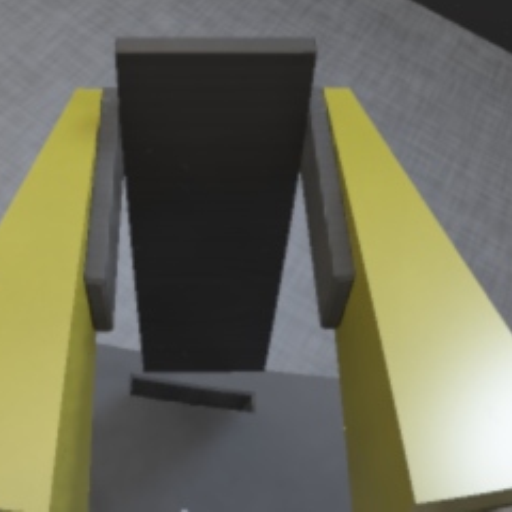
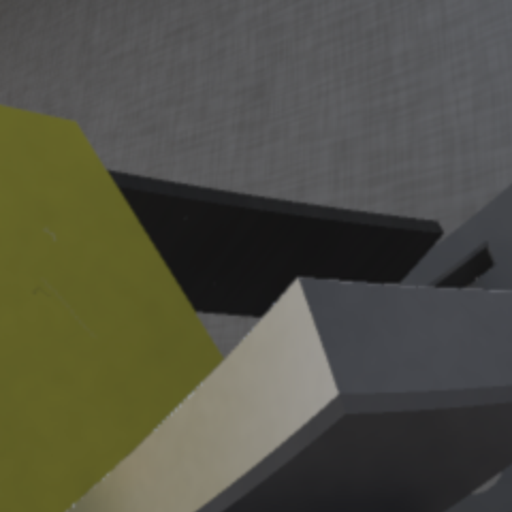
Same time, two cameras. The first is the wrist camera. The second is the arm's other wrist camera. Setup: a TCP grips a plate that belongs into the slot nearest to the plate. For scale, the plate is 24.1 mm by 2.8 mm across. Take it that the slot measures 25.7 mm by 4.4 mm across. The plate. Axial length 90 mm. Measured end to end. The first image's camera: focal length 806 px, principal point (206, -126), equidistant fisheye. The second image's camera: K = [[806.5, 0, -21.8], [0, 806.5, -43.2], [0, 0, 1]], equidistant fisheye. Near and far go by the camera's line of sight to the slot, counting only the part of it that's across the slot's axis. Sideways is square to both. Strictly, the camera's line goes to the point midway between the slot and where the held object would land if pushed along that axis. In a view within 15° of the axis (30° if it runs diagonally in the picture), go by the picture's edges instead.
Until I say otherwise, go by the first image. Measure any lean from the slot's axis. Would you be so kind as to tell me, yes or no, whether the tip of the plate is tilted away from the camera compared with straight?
Yes
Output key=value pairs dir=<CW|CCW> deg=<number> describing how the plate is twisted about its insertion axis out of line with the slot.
dir=CCW deg=4
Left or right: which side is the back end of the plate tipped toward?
Left
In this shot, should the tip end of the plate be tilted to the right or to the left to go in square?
It should be tilted to the left.
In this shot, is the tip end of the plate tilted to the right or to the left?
It's tilted to the right.
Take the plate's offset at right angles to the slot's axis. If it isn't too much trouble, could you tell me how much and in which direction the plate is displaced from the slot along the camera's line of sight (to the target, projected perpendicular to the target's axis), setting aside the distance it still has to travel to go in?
1.6 mm away from the camera
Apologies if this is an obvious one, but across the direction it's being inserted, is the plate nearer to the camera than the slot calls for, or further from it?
further
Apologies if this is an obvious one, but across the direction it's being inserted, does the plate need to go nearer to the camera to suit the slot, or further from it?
nearer
